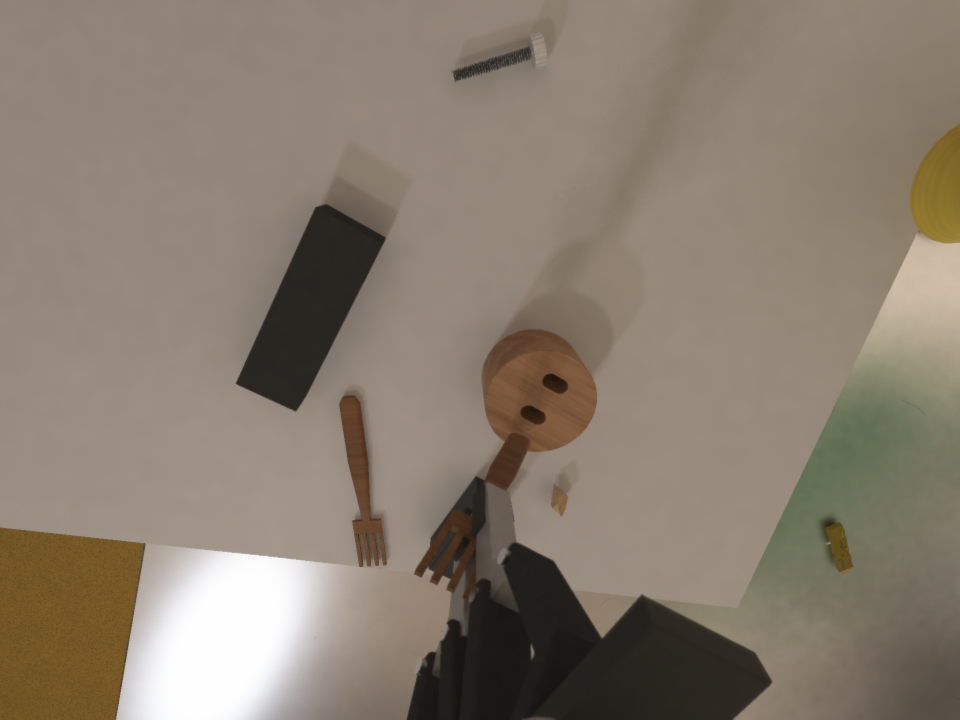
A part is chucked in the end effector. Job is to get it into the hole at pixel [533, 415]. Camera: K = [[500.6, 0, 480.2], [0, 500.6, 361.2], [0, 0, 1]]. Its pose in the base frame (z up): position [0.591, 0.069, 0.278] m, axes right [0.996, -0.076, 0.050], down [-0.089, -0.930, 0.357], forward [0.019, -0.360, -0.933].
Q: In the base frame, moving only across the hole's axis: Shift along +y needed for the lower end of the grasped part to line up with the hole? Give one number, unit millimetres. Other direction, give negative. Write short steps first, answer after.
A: Move right ≈ 9.8 mm, along [0.98, 0.20, 0.00]
Move to the far side ≈ -8.5 mm, along [0.20, -0.98, 0.00]
y: 9.8 × 0.2 + -8.5 × -0.98 = 10.3 mm
Answer: 10.3
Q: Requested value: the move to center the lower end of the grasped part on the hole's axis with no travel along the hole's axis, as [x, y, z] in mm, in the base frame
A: [7.9, 10.3, 0.0]
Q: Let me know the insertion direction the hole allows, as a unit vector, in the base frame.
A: [0.00, 0.00, -1.00]
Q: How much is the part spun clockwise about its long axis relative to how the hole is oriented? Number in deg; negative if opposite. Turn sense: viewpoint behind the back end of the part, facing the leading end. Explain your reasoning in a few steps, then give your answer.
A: Across its leading end, its midline runs from (514, 435) to (527, 440)
Matched to the hole, that would run from (515, 433) to (526, 441)
So it's rolled about 14° counterclockwise
Answer: -14
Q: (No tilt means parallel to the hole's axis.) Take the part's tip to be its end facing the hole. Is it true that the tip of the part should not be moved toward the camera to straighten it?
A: No
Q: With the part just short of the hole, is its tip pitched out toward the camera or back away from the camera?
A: Back away from the camera
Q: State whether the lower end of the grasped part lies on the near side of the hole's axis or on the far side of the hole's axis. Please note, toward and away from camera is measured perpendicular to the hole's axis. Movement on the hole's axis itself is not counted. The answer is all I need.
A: Far side
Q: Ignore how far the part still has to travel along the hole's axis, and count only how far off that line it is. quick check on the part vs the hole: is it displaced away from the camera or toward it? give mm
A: away from the camera, 8.5 mm
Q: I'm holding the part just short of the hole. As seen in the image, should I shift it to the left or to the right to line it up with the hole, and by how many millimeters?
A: To the right, 9.8 mm
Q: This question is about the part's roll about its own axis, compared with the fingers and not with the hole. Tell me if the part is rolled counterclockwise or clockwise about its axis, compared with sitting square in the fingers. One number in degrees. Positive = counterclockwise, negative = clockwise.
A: 14
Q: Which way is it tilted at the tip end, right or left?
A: right
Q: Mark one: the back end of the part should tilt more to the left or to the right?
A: right
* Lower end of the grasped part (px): (520, 437)
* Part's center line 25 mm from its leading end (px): (511, 455)
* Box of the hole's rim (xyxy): [520, 405, 546, 424]
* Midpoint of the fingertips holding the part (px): (483, 509)
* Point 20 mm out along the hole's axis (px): (539, 433)
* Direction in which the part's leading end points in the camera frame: [0.26, -0.20, 0.94]
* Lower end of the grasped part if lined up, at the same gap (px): (534, 419)
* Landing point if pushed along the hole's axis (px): (519, 433)
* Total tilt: 20°
